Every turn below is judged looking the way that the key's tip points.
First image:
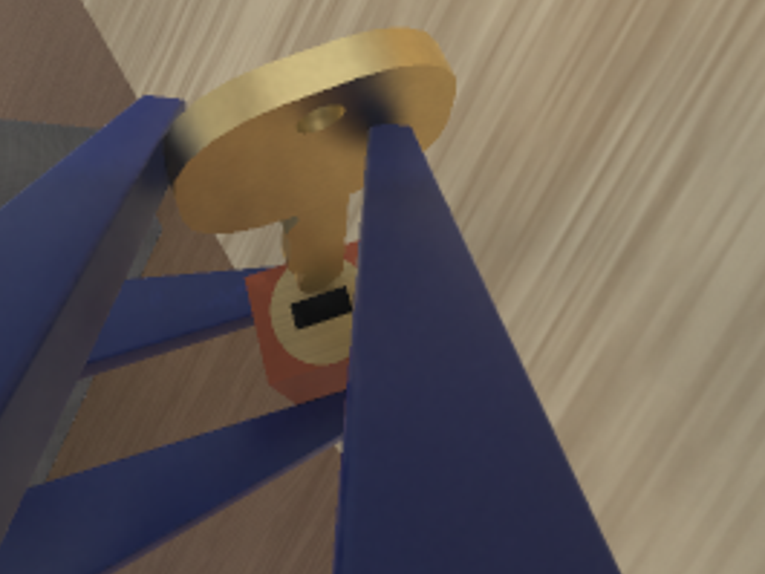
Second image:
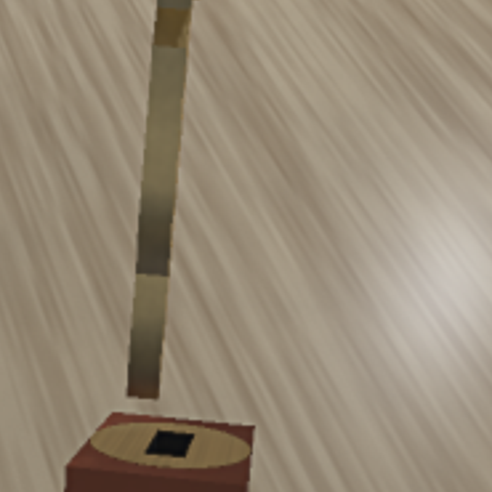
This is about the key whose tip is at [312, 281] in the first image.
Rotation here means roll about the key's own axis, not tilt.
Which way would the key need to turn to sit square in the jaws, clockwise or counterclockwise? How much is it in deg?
29° clockwise
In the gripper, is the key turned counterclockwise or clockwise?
Counterclockwise
